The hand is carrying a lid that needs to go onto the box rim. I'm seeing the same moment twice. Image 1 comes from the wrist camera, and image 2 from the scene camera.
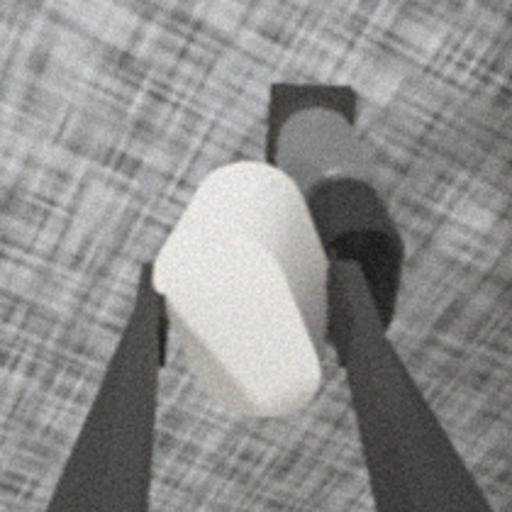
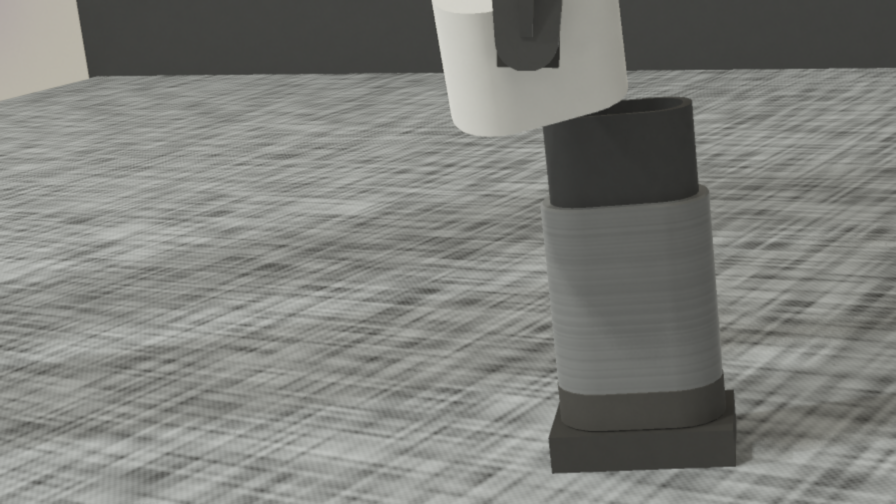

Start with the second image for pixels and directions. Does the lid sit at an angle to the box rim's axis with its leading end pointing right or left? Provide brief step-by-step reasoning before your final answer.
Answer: Leading end at x=540, y=103
10 mm back along its center line: x=535, y=66
If it were straight, that would be at x=536, y=63
The difference has a component of 1.3 px left
At about 4.0 px/mm, that's 1.3 / 4.0 = 0.3 mm
Its rear end leans asin(0.3 / 10) = 2° that way, so its leading end points right
Answer: Right
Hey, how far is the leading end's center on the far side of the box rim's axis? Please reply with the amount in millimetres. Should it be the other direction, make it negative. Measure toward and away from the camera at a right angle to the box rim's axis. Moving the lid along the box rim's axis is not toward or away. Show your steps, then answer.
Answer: The second image: leading end at x=540, y=103, box rim at x=616, y=107
The first image: leading end at x=264, y=244, box rim at x=357, y=285
Let g be the gap along the axis, d the offset away from the second image's camera, and s the offset to the right in the second image
s ≈ -19.5 mm
In the second image it looks 2.9 mm out along the axis: 0.99 g + 0.17 d = 2.9
In the first image it looks -18.1 mm across the axis (right is positive): 0.95 d - 0.3 s = -18.1
Solving: g = 7.3 mm, d = -25.2 mm
Answer: -25.2
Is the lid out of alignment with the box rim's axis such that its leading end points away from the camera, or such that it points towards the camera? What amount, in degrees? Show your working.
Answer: Leading end at x=540, y=103
10 mm back along its center line: x=535, y=66
If it were straight, that would be at x=536, y=63
The difference has a component of 1.5 px towards the camera
At about 0.58 px/mm, that's 1.5 / 0.58 = 2.6 mm
Its rear end leans asin(2.6 / 10) = 15° that way, so its leading end points away from the camera
Answer: Away, 15°
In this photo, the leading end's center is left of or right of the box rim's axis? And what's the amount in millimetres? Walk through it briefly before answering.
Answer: Leading end at x=540, y=103, box rim at x=616, y=107
Gap along the axis ≈ 7.4 mm
Pushed straight on, it lands at x=542, y=131
Its miss has a component of 75.2 px left
Scale that way ≈ 3.86 px/mm
Offset = 75.2 / 3.86 = 19.5 mm
Answer: Left, 19.5 mm
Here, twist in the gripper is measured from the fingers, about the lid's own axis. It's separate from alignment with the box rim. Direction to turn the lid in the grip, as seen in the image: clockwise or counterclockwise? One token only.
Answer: clockwise
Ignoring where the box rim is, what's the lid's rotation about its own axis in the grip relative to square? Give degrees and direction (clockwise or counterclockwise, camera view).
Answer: 23° counterclockwise
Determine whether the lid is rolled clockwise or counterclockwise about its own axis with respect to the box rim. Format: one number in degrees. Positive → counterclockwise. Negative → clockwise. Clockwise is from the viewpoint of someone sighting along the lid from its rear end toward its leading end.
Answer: +25
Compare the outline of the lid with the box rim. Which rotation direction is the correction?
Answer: Clockwise
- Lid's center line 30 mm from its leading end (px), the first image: x=238, y=319
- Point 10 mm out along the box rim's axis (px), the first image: x=366, y=309
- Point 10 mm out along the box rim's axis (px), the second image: x=613, y=70
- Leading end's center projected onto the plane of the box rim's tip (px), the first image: x=261, y=228
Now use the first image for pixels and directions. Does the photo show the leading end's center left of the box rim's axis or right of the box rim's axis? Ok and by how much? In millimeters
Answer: Left, 20.4 mm
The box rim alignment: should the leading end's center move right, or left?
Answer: Right
